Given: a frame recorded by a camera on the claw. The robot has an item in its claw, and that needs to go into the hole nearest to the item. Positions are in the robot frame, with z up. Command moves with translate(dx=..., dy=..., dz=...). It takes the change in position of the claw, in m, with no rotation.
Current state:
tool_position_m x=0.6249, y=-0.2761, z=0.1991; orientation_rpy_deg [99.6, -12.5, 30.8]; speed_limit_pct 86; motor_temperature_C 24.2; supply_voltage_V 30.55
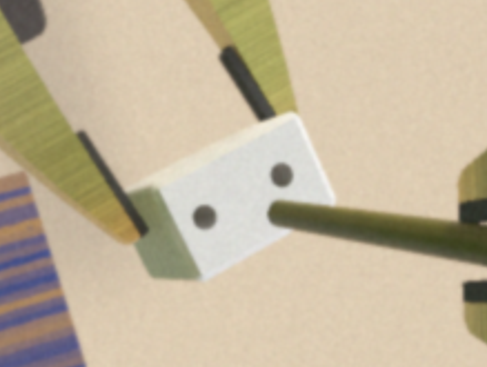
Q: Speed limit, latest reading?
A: 86%
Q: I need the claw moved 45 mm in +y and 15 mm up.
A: translate(dx=0.0000, dy=0.0450, dz=0.0150)
